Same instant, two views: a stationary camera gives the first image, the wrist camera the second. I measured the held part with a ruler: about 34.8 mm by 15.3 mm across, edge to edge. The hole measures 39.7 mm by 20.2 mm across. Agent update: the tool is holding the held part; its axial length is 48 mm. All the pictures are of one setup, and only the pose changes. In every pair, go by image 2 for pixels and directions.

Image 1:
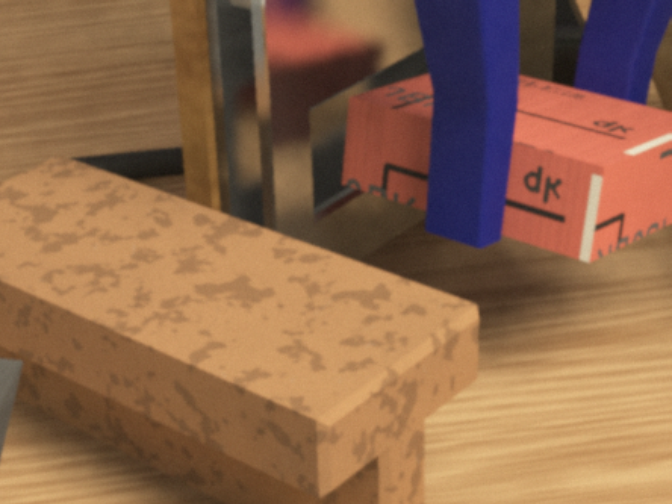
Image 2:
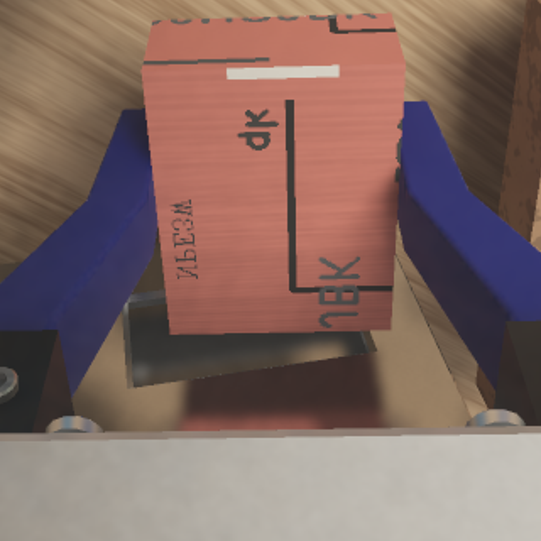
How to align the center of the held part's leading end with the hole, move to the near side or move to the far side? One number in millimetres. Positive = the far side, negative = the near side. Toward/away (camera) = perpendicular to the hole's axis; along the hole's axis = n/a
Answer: 4.4

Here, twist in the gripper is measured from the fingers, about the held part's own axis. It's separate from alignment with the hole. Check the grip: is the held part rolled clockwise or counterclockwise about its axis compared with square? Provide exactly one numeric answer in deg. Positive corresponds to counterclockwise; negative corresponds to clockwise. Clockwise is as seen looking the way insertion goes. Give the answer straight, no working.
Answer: 0.0

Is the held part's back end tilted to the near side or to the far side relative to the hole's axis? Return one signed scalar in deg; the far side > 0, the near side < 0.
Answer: 0.0

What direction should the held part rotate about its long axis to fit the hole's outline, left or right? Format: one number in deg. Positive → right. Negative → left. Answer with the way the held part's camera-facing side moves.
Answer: 9.9

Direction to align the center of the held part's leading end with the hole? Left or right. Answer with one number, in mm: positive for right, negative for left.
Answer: -6.2

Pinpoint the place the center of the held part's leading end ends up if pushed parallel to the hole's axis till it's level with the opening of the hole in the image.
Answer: (280, 339)

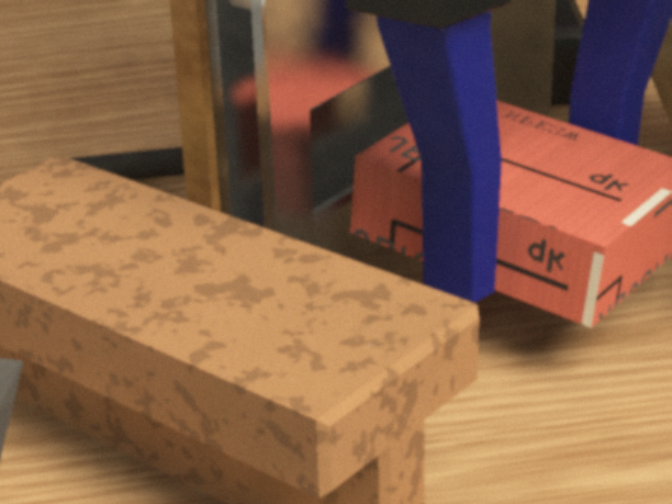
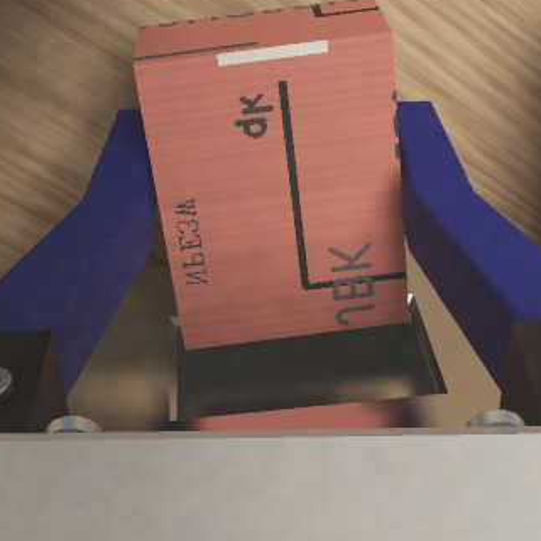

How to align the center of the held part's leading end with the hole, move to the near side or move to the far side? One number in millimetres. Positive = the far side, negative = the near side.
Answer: -5.5

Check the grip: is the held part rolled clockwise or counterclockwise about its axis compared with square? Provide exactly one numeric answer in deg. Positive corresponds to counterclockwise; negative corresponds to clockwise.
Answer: 3.6

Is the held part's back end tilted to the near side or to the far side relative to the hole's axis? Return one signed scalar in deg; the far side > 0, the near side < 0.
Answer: 4.9

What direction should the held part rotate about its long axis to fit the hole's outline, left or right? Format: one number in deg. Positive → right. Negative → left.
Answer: 1.3

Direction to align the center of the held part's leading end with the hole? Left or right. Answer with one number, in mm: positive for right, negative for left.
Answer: 0.9

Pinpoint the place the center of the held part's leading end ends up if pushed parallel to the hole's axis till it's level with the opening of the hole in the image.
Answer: (293, 328)

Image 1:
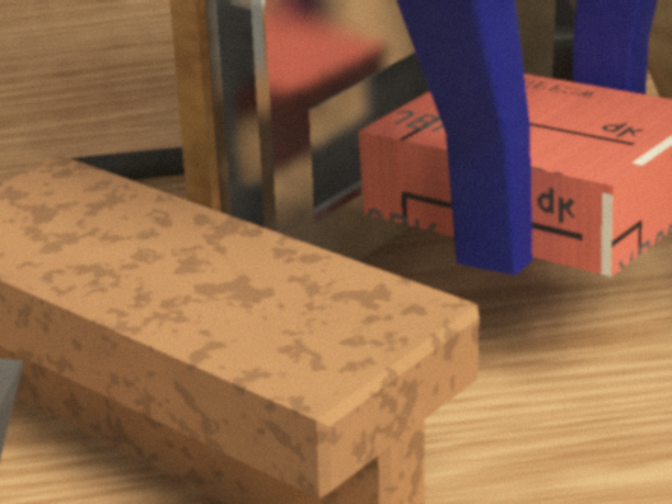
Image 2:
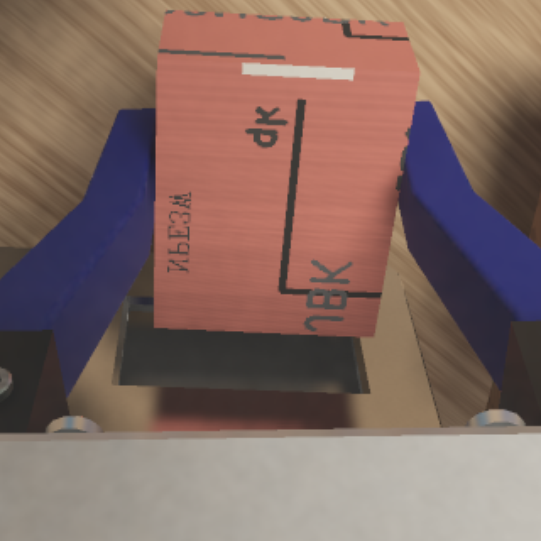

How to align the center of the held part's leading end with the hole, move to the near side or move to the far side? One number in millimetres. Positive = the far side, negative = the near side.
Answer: 1.2

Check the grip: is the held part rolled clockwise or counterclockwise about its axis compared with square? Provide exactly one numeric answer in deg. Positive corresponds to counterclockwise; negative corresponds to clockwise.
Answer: 0.7

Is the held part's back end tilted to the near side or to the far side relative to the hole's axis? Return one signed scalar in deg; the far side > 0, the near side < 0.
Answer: -3.5

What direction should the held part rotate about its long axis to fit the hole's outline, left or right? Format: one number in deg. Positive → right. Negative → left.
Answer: 1.0

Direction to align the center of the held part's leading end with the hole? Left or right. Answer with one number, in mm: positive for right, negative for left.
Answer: -3.2

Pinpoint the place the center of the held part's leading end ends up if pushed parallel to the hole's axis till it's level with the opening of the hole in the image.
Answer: (258, 348)
